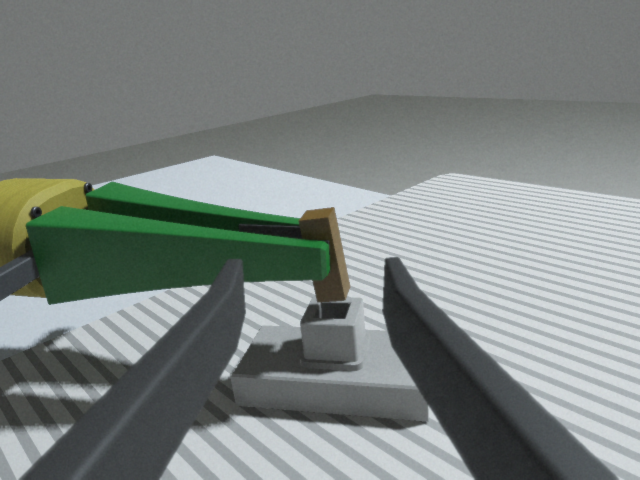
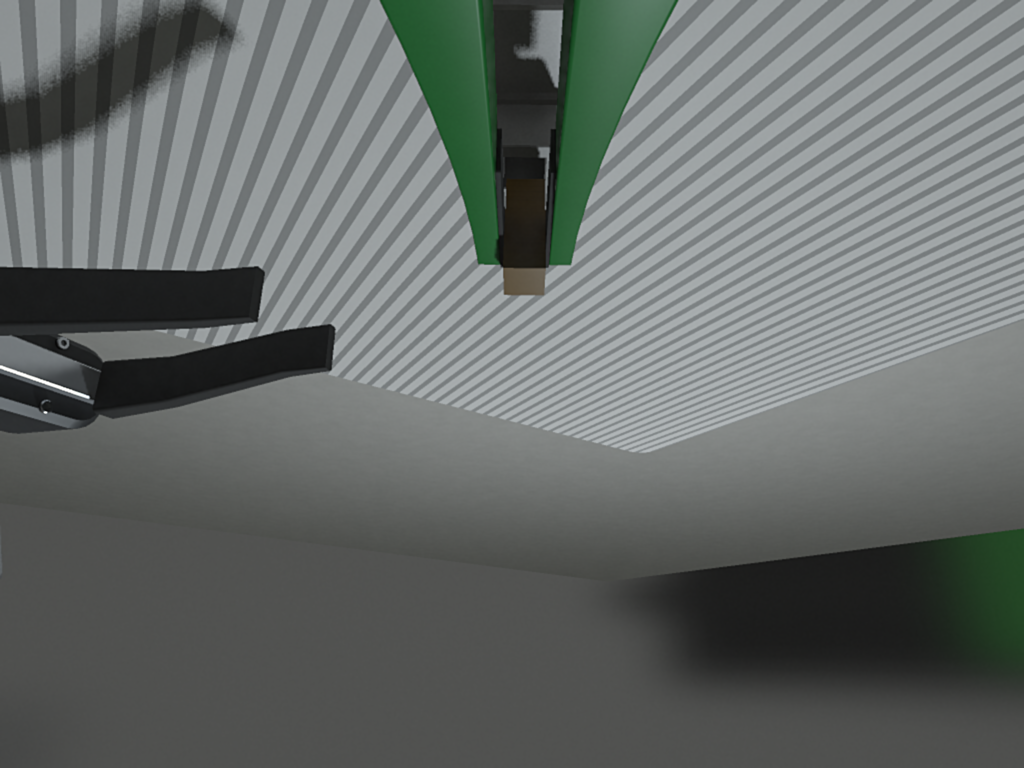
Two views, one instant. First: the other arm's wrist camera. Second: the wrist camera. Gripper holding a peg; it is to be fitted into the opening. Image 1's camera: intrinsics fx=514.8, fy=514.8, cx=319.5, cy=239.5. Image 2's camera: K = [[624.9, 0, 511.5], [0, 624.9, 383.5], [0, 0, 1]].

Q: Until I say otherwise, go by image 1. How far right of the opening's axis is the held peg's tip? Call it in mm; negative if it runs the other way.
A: 1.5

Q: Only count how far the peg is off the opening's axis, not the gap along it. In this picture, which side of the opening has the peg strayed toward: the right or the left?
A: It has strayed toward the right.

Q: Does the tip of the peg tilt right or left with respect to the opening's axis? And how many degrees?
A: right, 6°

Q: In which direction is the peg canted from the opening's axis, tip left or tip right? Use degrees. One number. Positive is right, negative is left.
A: 6

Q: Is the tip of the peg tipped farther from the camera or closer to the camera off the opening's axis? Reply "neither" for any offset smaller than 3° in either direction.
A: neither
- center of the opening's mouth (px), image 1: (332, 309)
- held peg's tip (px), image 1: (334, 294)
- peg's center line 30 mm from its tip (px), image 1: (319, 228)
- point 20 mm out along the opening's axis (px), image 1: (327, 267)
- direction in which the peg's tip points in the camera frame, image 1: [0.20, 0.92, 0.35]
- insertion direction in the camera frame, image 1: [0.10, 0.92, 0.37]
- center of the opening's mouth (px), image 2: (524, 173)
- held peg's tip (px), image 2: (525, 193)
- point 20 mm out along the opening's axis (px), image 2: (523, 223)
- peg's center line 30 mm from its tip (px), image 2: (524, 265)
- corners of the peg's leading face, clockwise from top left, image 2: (506, 178), (545, 179), (543, 208), (506, 207)
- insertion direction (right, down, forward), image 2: [0.02, -0.91, 0.42]
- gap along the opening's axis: 7.0 mm
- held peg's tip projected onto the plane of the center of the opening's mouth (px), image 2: (525, 176)
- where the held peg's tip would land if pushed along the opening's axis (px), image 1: (335, 309)
